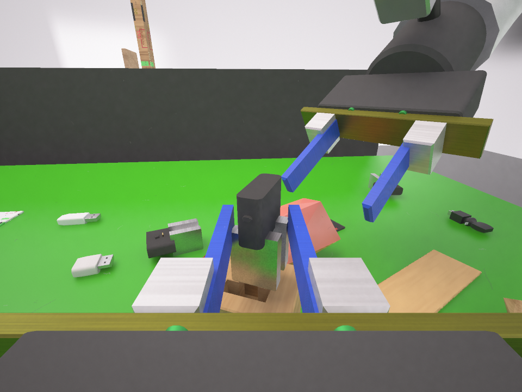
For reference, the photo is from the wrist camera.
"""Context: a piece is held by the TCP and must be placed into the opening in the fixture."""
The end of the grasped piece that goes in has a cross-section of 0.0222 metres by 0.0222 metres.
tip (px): (261, 271)
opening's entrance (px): (250, 279)
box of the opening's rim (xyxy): [222, 261, 276, 301]
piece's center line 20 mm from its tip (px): (261, 237)
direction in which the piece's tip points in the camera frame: [0.00, 0.92, 0.39]
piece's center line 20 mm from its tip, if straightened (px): (261, 237)
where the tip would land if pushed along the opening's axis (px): (261, 282)
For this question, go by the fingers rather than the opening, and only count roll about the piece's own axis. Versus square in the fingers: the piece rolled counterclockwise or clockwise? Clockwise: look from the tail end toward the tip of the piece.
clockwise
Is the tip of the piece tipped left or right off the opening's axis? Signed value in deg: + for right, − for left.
0.0
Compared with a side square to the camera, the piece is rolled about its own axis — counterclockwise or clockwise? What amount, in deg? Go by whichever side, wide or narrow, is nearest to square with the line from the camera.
19.5° clockwise
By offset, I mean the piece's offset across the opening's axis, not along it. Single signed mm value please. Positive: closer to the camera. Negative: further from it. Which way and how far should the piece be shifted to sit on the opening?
-2
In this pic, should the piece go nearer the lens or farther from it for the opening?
Farther
